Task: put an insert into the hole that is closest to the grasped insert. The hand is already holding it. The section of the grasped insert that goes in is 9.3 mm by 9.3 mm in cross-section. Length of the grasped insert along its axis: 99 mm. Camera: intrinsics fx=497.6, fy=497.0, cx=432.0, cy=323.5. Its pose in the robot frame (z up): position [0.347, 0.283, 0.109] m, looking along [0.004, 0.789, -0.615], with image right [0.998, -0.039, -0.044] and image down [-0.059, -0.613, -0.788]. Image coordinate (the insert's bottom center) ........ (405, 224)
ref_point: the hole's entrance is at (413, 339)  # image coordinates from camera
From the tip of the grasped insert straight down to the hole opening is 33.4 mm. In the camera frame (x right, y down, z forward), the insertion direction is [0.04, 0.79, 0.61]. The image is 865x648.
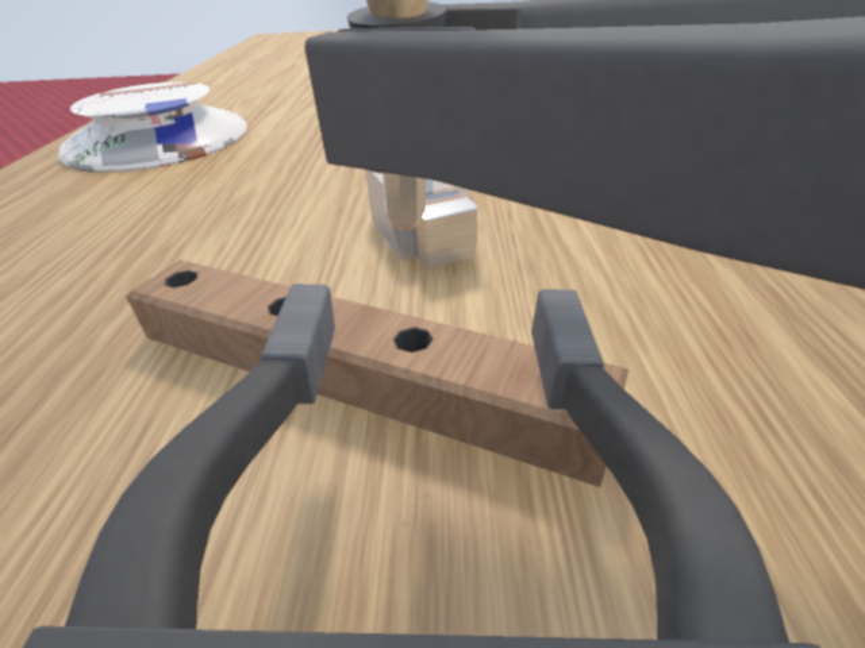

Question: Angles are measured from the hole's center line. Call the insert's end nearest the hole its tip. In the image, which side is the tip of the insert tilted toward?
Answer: Left

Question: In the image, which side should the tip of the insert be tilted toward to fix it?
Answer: Right
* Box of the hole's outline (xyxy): [394, 328, 431, 351]

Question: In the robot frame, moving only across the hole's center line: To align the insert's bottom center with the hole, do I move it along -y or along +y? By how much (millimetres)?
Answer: -y, 3.9 mm

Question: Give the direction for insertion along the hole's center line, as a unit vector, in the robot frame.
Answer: [0.00, 0.00, -1.00]
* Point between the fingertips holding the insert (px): (382, 77)
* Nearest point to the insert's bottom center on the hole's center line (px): (403, 232)
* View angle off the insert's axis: 59 deg
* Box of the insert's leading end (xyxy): [394, 218, 417, 230]

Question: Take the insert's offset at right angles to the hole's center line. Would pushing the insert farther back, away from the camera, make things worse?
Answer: Yes

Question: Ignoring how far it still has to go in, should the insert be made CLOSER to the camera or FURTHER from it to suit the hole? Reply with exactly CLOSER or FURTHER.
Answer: CLOSER
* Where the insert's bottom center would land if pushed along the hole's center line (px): (414, 330)
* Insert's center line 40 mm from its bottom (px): (399, 41)
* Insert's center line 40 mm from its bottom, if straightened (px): (389, 38)
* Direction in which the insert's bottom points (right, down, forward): [-0.01, 0.74, 0.67]

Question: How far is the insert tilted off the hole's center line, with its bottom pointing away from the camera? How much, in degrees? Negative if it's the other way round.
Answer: 5

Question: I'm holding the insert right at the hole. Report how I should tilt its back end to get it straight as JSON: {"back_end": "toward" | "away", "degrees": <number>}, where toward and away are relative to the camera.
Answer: {"back_end": "away", "degrees": 5}

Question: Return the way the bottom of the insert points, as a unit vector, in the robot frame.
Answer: [-0.05, 0.08, -1.00]
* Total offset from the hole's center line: 3.9 mm
